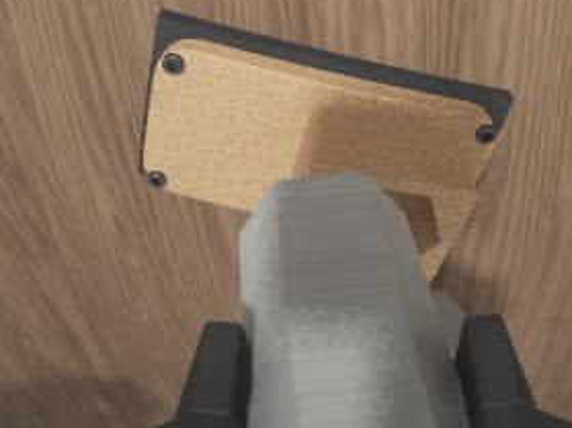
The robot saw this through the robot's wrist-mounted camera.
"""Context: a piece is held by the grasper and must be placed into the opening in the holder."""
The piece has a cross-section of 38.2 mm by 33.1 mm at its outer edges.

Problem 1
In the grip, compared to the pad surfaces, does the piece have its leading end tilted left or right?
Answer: Left
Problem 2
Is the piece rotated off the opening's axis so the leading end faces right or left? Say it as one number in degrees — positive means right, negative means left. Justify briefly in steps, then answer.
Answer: Leading end at [323, 225]
30 mm back along its center line: [342, 335]
If it were straight, that would be at [320, 333]
The difference has a component of 21.6 px right
At about 5.28 px/mm, that's 21.6 / 5.28 = 4.1 mm
Its rear end leans asin(4.1 / 30) = 8° that way, so its leading end points left
Final answer: -8
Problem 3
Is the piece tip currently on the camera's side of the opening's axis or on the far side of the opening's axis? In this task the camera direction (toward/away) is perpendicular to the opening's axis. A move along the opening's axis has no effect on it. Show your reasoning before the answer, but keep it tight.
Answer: Leading end at [323, 225], opening at [375, 233]
Gap along the axis ≈ 17.1 mm
Pushed straight in, it lands at [324, 177]
Its miss has a component of 56.7 px towards the camera
Scale that way ≈ 2.64 px/mm
Offset = 56.7 / 2.64 = 21.5 mm
Final answer: Camera's side
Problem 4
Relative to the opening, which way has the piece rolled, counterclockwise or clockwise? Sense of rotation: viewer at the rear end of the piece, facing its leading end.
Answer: Counterclockwise
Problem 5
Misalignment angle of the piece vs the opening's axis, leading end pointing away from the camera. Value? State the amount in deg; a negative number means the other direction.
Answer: -3
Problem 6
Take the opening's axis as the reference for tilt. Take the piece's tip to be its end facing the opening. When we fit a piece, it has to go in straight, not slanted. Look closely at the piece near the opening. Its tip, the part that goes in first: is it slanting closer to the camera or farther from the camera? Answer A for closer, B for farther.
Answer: A
